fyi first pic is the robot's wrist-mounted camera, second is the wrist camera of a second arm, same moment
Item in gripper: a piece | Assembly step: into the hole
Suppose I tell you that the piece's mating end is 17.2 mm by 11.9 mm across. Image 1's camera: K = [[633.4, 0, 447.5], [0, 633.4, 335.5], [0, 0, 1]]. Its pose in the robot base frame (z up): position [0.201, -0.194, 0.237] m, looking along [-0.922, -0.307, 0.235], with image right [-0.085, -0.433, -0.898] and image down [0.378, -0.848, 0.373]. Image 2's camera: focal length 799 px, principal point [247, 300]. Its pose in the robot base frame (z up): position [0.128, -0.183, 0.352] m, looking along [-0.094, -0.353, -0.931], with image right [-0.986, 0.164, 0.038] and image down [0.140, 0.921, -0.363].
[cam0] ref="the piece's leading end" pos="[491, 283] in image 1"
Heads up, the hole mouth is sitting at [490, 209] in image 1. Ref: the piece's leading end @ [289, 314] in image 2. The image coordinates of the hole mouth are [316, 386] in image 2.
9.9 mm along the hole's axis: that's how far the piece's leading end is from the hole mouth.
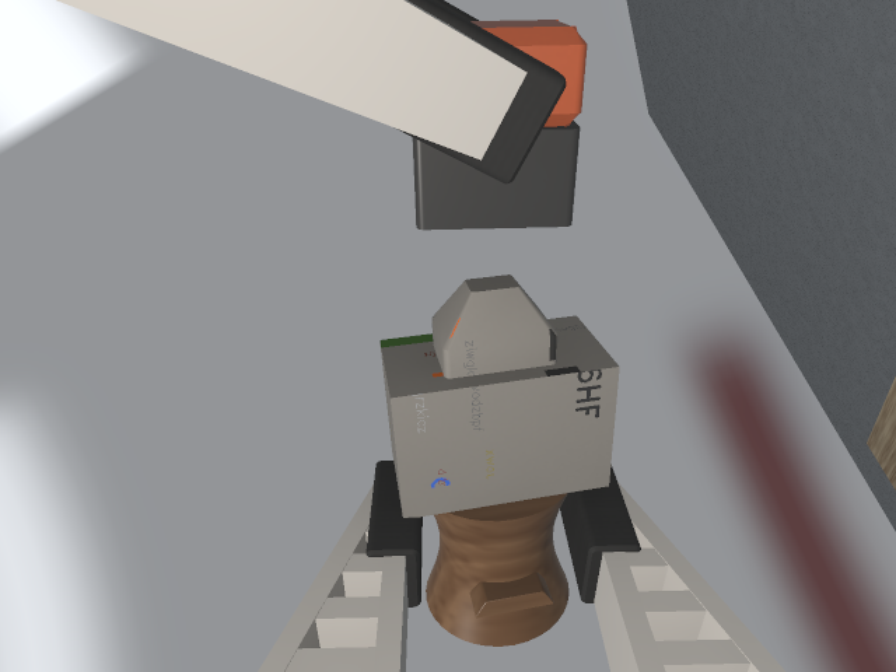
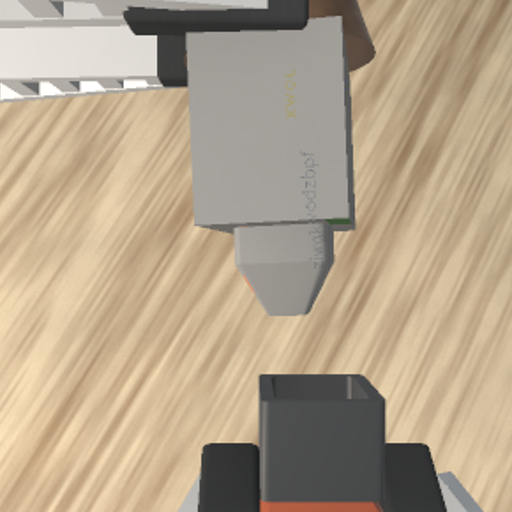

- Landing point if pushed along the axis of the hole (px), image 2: [289, 386]
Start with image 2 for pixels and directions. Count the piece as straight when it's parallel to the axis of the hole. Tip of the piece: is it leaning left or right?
Right.
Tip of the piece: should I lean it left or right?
Left.
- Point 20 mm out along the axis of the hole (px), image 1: [488, 330]
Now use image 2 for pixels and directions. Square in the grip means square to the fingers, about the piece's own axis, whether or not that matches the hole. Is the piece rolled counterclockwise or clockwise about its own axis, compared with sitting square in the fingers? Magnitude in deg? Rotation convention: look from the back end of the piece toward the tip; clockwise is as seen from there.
Clockwise, 9 deg
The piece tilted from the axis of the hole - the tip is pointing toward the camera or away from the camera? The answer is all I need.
Toward
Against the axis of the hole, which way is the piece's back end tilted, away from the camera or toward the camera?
Away
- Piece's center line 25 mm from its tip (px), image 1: [494, 423]
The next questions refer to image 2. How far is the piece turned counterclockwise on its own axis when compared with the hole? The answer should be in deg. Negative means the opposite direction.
-9
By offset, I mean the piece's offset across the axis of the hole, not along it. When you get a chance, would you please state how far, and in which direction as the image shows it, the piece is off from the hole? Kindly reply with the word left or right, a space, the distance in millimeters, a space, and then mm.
left 3.7 mm
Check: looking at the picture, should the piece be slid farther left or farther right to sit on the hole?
Farther right
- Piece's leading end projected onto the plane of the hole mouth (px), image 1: [493, 218]
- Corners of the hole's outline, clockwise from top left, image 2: [270, 376], [352, 376], [370, 399], [274, 399]
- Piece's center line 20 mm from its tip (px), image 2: [283, 166]
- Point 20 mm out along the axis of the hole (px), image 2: [317, 240]
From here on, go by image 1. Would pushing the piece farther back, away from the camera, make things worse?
No
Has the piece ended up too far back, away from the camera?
No
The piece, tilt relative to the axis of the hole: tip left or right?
Left
